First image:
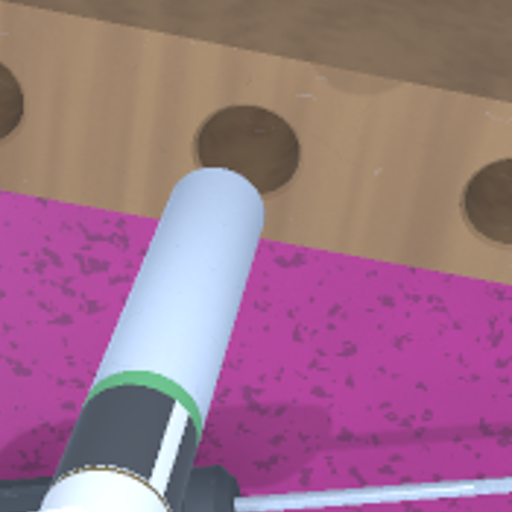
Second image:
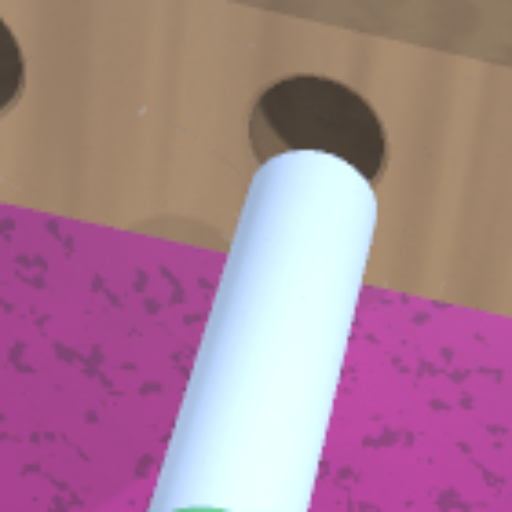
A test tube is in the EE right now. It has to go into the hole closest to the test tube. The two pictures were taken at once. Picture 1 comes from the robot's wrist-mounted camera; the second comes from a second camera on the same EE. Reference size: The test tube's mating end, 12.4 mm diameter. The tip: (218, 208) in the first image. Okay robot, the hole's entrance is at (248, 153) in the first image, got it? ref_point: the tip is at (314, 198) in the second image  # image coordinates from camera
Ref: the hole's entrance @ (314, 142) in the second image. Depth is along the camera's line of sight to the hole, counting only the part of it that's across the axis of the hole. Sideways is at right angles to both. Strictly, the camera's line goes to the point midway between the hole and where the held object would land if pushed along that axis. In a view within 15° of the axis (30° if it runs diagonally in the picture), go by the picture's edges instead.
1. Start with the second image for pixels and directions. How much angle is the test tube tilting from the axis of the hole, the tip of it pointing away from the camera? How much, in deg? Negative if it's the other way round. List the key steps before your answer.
If it were straight, the test tube would be seen about 31° from end-on
It's seen about 37° from end-on
Its back end leans 37 - 31 = 6° away from the camera, so its tip points toward the camera
So: -6
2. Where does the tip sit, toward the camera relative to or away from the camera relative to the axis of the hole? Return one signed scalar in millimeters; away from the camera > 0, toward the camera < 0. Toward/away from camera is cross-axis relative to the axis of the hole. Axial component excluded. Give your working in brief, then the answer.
The second image: tip at (314, 198), hole at (314, 142)
The first image: tip at (218, 208), hole at (248, 153)
Let g be the gap along the axis, d the offset away from the second image's camera, and s the offset to the right in the second image
s ≈ 2.1 mm
In the second image it looks 4.9 mm out along the axis: 0.5 g + 0.87 d - 0.01 s = 4.9
In the first image it looks 7.7 mm out along the axis: 0.52 g - 0.83 d - 0.18 s = 7.7
Solving: g = 12.8 mm, d = -1.7 mm
So: -1.7
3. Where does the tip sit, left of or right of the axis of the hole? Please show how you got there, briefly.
Tip at (314, 198), hole at (314, 142)
Gap along the axis ≈ 12.7 mm
Pushed straight in, it lands at (339, 138)
Its miss has a component of 21.5 px right
Scale that way ≈ 10.05 px/mm
Offset = 21.5 / 10.05 = 2.1 mm
So: right
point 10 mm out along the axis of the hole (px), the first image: (240, 193)
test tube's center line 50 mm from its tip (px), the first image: (143, 419)
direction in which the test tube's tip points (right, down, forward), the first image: [0.03, -0.50, 0.87]
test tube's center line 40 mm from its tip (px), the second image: (239, 475)
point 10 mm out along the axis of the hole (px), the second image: (294, 189)
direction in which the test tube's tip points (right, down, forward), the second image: [0.03, -0.70, 0.71]
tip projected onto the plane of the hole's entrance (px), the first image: (229, 157)
